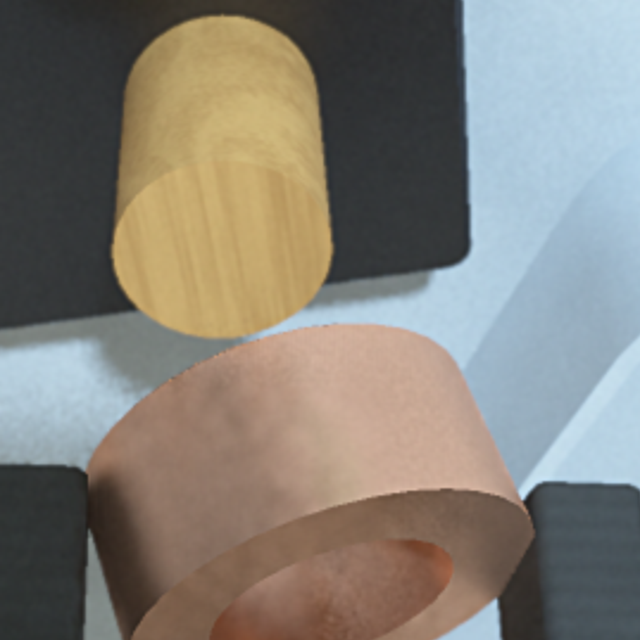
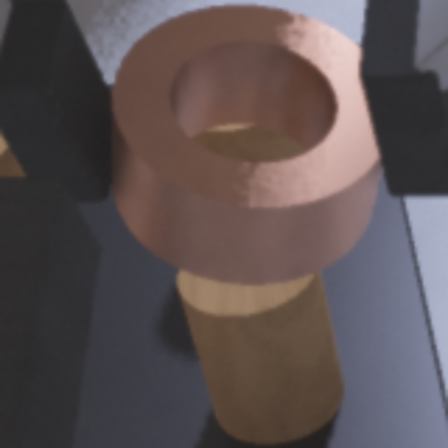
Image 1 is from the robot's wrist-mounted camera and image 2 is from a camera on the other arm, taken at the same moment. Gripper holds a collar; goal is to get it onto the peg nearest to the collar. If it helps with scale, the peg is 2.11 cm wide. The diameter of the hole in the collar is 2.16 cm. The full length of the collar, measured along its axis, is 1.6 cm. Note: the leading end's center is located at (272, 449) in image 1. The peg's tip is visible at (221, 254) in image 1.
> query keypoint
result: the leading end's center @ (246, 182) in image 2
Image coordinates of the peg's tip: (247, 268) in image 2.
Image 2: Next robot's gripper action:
Tilt the collar's back end 12.4 degrees left and 16.9 degrees to the far side, pivoting on its leading end. Move the collar 3 mm left and 7 mm to the far side. Then slide it straight on.
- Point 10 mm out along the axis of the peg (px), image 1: (222, 320)
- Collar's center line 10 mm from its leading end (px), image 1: (307, 543)
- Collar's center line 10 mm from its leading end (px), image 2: (251, 133)
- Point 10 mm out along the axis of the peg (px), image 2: (234, 216)
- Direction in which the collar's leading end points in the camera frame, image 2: [-0.21, 0.61, 0.77]
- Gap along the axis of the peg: 20 mm
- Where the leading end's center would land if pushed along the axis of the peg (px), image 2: (273, 294)
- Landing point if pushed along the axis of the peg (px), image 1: (266, 306)
